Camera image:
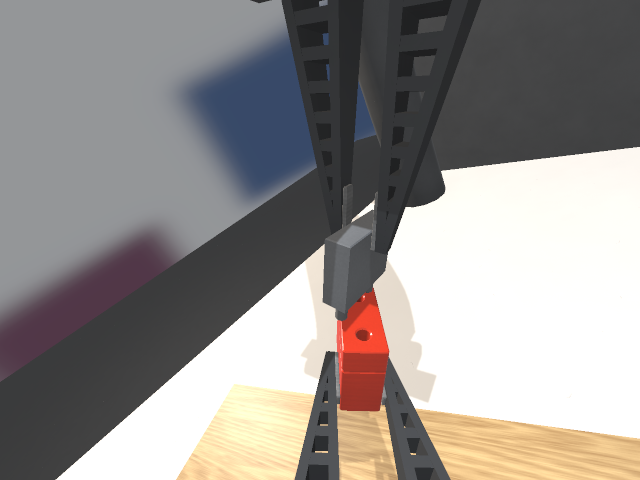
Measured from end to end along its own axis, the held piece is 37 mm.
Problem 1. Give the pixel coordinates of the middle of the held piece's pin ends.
x=354, y=302

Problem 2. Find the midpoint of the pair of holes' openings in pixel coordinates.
x=360, y=314

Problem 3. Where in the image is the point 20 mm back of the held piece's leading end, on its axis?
x=358, y=264

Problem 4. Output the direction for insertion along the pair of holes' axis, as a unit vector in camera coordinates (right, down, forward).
[0.00, 0.90, 0.45]

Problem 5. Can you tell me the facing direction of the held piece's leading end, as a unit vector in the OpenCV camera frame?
[-0.02, 0.90, 0.44]

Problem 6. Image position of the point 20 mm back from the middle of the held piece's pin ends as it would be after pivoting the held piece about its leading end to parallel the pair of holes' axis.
x=357, y=264

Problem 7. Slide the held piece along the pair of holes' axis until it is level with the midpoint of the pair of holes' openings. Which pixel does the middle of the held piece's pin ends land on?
x=354, y=308

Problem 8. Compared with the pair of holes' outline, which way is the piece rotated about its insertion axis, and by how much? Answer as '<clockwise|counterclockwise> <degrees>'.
clockwise 35

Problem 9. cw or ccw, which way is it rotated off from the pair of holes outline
cw

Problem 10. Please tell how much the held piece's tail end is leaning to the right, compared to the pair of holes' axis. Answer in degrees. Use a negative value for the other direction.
1

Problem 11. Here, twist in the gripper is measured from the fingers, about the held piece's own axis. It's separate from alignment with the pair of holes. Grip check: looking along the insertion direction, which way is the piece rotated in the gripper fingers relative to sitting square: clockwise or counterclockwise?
Clockwise

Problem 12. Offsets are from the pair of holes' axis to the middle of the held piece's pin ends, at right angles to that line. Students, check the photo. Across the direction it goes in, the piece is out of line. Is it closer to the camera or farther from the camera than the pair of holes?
Farther

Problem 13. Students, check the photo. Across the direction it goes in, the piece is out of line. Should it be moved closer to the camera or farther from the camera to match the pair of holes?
Closer
